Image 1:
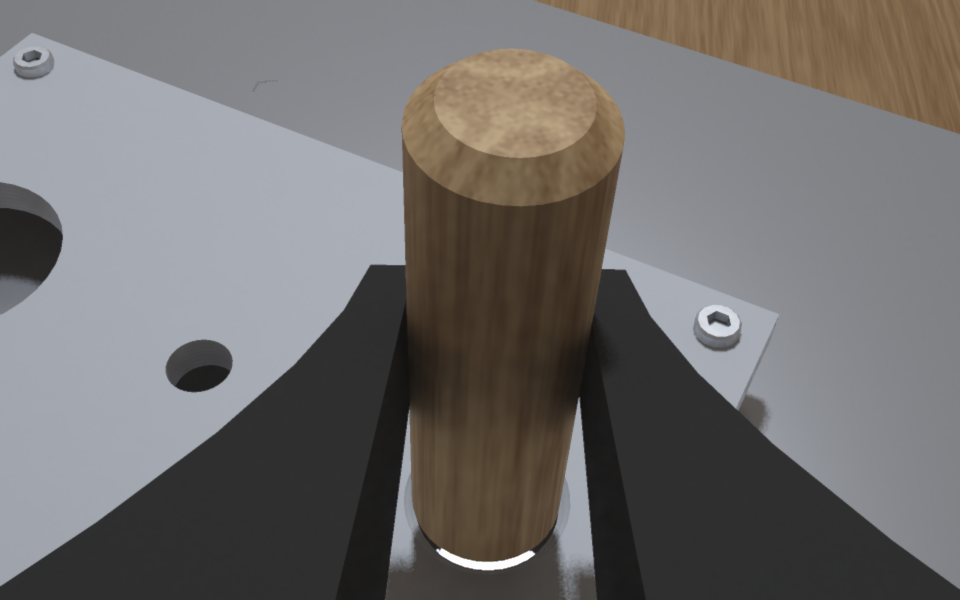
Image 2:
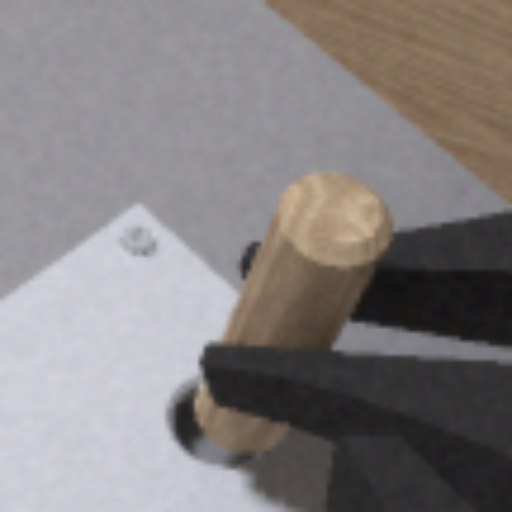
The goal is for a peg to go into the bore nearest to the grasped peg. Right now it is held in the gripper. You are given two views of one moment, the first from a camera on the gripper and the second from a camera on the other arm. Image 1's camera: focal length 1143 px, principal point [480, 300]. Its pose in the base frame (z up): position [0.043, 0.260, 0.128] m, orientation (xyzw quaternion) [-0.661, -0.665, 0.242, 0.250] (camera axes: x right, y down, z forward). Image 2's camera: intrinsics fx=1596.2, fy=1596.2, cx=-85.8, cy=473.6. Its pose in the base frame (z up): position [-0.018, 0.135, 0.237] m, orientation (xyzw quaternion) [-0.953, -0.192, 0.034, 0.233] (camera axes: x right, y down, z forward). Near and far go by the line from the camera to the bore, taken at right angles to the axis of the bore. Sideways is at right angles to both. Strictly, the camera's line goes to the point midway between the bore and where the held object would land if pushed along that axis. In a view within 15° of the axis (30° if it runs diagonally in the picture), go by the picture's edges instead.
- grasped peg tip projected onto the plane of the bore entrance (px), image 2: [235, 426]
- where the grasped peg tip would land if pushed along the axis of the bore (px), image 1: [484, 518]
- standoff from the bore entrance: 2.7 mm
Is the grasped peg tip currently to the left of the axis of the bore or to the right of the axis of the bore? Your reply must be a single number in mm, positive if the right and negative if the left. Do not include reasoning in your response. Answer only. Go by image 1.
-0.2
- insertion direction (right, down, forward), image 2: [-0.02, 0.46, 0.89]
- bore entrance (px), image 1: [487, 498]
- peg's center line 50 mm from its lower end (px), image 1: [514, 109]
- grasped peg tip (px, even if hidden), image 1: [485, 504]
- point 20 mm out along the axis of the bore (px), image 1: [491, 377]
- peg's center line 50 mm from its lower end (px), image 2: [338, 212]
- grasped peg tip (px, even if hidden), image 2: [238, 417]
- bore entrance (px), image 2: [221, 420]
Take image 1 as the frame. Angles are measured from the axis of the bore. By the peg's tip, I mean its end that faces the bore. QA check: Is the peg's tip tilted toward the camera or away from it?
The tip is tilted 2° away from the camera.
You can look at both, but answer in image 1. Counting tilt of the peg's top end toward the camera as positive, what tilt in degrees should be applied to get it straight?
-2°
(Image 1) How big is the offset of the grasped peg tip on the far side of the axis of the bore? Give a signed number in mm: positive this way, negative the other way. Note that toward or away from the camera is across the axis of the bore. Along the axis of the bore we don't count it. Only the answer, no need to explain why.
-2.3
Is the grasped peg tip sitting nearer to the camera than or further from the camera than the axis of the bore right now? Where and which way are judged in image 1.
nearer
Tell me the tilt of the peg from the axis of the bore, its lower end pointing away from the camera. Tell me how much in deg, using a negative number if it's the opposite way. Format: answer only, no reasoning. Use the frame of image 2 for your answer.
-1
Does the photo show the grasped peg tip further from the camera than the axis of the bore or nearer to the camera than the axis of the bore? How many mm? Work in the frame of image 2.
nearer, 0.2 mm
